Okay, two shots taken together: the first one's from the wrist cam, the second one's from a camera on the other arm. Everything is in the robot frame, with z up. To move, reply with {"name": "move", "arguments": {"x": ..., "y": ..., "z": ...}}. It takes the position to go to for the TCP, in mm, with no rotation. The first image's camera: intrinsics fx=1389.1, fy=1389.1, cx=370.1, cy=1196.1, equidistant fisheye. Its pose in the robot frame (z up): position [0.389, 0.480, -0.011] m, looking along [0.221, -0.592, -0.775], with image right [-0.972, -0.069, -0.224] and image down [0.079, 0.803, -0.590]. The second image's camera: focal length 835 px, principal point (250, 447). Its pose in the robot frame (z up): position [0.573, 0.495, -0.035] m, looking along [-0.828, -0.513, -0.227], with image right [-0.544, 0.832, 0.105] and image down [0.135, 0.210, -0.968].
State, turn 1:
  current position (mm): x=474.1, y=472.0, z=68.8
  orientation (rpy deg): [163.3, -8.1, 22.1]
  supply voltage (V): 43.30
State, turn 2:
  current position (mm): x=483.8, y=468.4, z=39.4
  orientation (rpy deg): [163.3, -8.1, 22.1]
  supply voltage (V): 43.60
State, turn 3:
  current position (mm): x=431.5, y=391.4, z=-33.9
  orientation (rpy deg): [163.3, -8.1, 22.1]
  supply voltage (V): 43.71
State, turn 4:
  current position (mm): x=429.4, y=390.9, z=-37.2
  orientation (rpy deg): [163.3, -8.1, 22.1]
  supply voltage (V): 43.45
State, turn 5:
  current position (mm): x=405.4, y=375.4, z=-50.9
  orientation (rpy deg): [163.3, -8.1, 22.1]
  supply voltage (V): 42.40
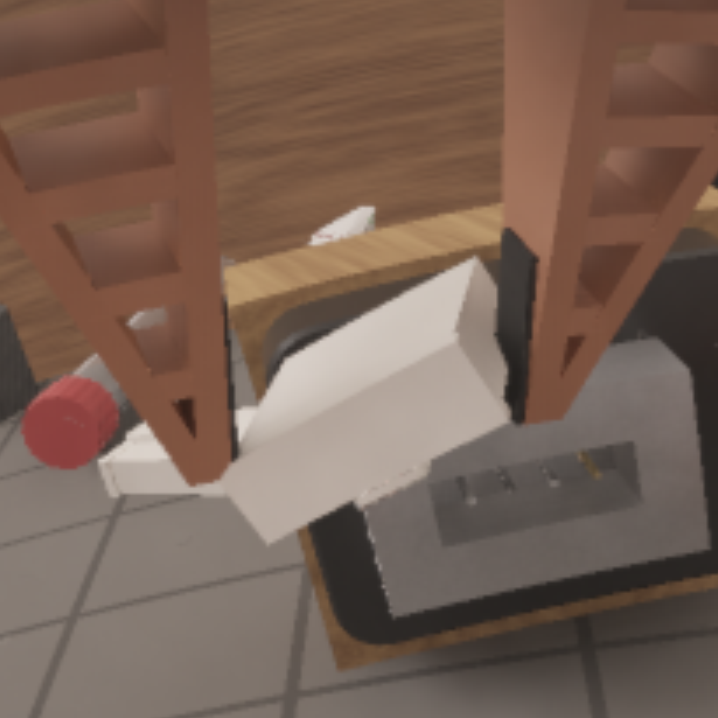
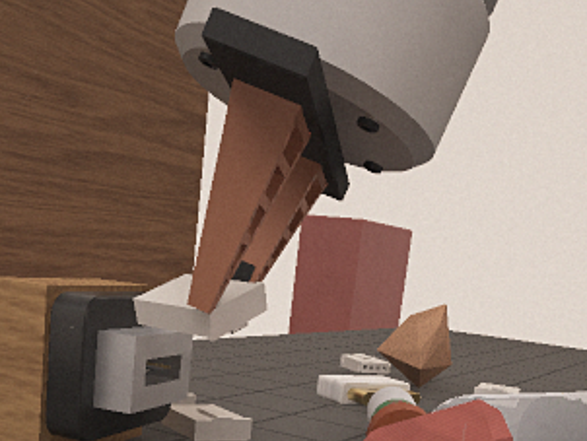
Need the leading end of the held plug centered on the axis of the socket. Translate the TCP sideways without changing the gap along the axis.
{"name": "move", "arguments": {"x": 395.9, "y": 373.6, "z": -70.7}}
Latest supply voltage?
42.40 V
